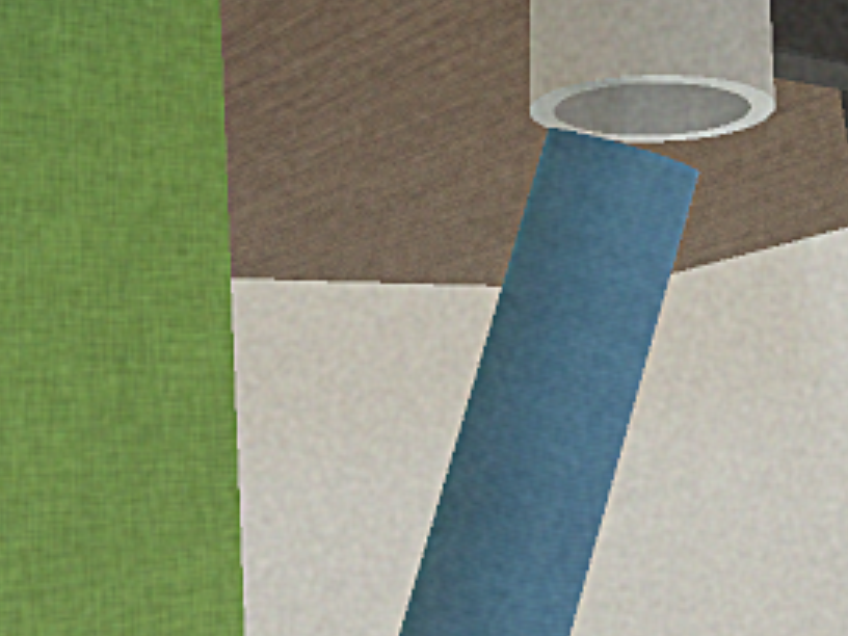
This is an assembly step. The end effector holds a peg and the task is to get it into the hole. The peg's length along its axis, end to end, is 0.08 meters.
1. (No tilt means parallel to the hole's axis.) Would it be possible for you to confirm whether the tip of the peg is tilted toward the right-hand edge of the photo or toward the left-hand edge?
It is tilted toward the right-hand edge.

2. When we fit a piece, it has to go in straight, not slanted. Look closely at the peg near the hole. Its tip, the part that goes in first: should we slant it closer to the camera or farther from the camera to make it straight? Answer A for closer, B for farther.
B

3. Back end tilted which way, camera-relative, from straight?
Away from the camera.

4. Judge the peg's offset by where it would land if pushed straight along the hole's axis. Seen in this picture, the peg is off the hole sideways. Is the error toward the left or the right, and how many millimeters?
Toward the left, 1.8 mm

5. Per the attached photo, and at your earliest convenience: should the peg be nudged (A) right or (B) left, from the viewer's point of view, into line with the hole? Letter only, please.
A

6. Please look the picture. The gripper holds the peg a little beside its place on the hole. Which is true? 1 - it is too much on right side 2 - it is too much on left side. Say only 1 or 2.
2

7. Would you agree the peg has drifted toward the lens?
Yes

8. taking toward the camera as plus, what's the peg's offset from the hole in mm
+3.6 mm

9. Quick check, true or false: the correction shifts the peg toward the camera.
False
